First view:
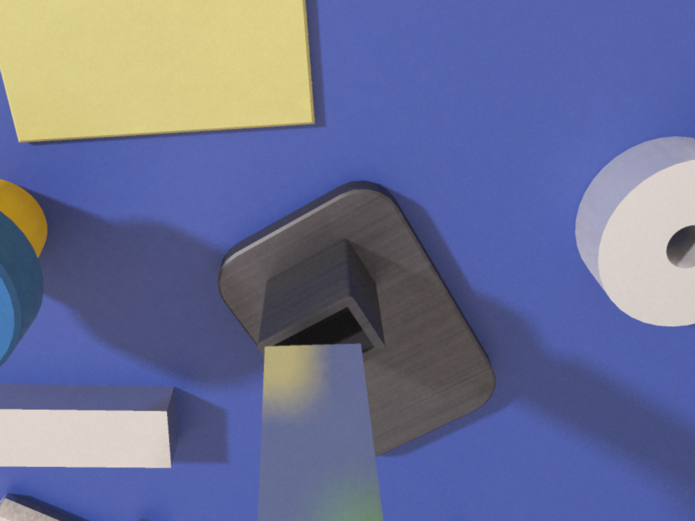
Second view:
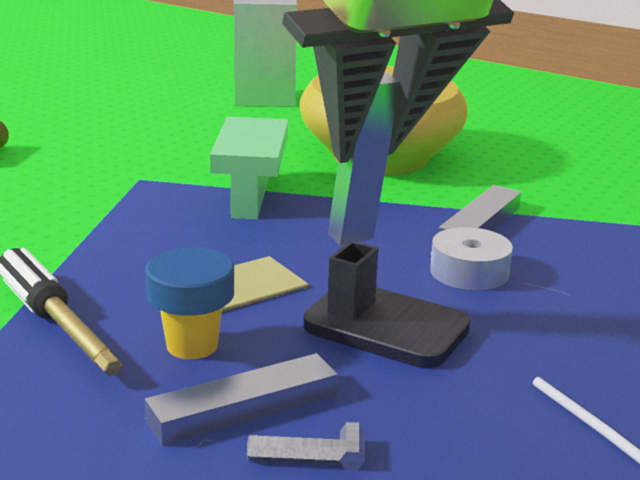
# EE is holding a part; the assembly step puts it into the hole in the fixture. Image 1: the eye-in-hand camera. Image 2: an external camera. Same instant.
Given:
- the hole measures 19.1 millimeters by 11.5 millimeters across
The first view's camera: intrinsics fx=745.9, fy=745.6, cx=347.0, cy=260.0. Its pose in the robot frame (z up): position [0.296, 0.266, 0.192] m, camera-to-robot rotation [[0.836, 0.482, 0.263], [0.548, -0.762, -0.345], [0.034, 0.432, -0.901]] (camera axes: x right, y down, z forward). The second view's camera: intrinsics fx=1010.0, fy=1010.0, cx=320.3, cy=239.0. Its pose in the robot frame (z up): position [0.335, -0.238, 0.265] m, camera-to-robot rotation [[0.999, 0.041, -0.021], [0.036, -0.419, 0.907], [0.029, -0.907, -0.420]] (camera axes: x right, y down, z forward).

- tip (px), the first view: (313, 366)
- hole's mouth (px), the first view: (321, 347)
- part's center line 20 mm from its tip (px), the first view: (316, 441)
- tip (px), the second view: (350, 236)
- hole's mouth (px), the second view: (354, 252)
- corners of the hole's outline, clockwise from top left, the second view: (333, 257), (352, 242), (373, 248), (355, 263)
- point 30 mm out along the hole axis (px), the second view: (356, 194)
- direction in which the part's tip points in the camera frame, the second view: [-0.12, 0.86, 0.50]
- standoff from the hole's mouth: 9 mm
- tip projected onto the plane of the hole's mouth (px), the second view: (349, 252)
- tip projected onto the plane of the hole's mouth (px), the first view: (313, 343)
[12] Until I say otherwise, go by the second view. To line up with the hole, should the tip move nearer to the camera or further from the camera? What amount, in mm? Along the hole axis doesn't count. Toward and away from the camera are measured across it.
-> 0 mm
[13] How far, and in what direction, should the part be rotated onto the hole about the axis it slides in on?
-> 30 degrees counterclockwise
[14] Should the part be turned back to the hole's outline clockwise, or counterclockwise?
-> counterclockwise
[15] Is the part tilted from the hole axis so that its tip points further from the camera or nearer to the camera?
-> further
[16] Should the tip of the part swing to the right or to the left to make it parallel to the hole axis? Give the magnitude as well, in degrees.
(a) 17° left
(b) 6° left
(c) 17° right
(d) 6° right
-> d
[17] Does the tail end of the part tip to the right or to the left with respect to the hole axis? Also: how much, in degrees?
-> 6° right
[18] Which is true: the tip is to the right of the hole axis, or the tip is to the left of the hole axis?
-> left
